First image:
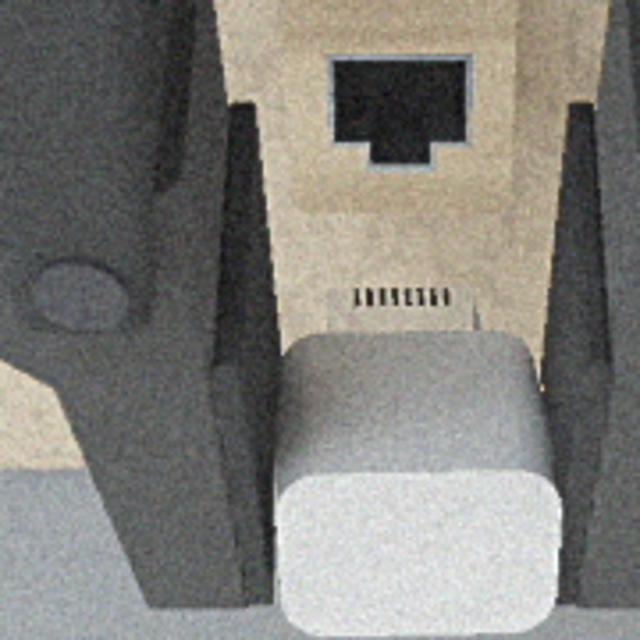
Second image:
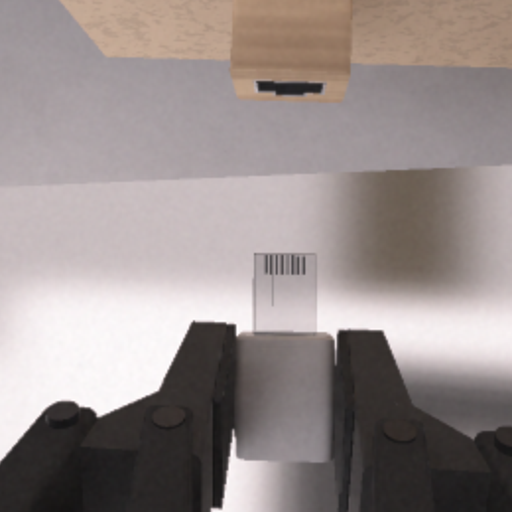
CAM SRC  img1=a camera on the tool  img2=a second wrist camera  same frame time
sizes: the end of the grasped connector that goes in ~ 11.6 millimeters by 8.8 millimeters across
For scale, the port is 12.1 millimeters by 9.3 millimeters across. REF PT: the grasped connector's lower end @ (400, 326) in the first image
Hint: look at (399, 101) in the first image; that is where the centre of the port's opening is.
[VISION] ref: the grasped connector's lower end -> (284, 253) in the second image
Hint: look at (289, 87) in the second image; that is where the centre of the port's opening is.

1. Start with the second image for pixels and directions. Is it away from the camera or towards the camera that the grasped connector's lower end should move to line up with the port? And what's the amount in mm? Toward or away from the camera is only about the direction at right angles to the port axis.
9.0 mm towards
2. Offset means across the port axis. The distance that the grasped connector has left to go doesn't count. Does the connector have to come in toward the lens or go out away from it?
in
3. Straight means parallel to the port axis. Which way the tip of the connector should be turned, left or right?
It should be turned to the right.
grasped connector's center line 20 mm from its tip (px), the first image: (409, 438)
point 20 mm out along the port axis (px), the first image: (398, 171)
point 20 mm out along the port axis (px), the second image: (285, 195)
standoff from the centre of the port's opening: 30.1 mm
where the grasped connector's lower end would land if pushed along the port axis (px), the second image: (290, 100)
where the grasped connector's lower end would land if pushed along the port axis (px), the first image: (402, 201)
